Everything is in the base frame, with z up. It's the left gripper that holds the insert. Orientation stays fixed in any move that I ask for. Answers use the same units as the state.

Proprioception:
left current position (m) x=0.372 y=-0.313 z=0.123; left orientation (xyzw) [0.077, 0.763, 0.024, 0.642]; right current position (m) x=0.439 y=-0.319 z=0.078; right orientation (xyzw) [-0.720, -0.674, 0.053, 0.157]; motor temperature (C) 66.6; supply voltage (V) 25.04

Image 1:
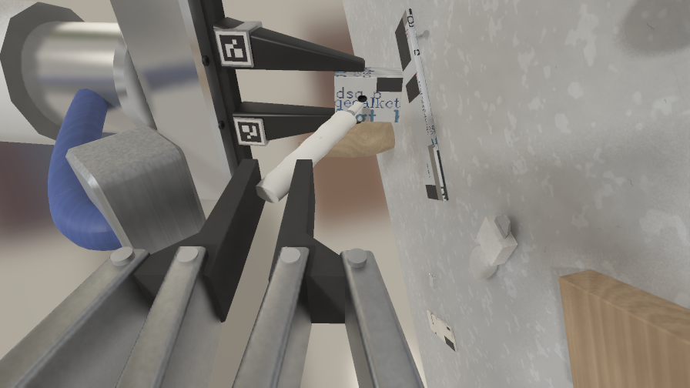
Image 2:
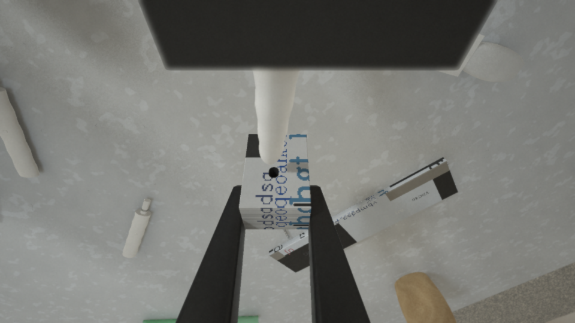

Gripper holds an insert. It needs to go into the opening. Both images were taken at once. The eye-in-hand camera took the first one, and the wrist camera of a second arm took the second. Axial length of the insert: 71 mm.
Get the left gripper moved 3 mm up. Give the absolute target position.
x=0.372 y=-0.313 z=0.126
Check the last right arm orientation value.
[-0.720, -0.674, 0.053, 0.157]
